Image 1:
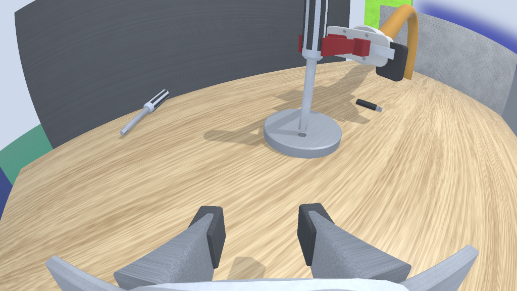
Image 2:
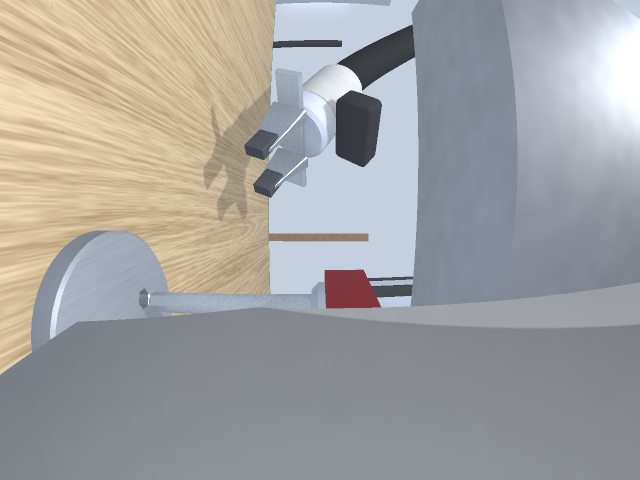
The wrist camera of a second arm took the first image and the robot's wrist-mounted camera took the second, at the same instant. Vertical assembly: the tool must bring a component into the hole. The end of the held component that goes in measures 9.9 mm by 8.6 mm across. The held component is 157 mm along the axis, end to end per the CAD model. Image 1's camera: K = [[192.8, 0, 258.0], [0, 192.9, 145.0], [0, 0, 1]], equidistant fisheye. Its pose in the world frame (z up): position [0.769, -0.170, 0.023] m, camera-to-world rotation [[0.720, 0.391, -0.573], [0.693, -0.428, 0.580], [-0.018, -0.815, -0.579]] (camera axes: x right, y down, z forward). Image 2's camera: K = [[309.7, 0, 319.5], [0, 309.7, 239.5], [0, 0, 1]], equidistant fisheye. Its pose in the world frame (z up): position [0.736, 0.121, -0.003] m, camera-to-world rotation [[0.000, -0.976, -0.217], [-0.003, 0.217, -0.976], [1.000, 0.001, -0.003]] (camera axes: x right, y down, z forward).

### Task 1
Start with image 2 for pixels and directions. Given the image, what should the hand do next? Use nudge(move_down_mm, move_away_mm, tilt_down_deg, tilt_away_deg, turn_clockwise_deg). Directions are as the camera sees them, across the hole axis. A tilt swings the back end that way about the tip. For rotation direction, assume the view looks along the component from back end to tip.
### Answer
nudge(-1.1, 0.5, 1, 2, -2)
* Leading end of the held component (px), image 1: (302, 129)
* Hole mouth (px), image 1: (302, 134)
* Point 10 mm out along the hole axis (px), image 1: (303, 126)
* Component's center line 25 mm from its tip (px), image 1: (305, 109)
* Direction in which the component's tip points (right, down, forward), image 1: [-0.02, 0.81, 0.58]
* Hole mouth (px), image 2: (144, 298)
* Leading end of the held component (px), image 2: (153, 301)
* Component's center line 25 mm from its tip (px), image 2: (196, 303)
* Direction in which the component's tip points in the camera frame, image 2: [-1.00, 0.02, 0.03]
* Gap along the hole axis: 6 mm
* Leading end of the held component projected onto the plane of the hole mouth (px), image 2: (143, 300)
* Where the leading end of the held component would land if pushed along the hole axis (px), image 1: (302, 134)

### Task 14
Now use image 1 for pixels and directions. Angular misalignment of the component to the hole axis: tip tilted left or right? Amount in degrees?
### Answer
2° left

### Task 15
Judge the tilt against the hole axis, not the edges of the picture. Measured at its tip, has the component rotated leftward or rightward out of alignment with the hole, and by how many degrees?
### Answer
Leftward, 2°

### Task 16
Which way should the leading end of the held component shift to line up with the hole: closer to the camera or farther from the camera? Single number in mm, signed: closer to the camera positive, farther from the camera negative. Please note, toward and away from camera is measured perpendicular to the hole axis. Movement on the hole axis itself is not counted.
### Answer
1

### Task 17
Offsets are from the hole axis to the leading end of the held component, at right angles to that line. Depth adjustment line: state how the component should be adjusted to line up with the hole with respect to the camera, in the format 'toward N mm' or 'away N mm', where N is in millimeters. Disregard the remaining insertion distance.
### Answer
toward 1 mm
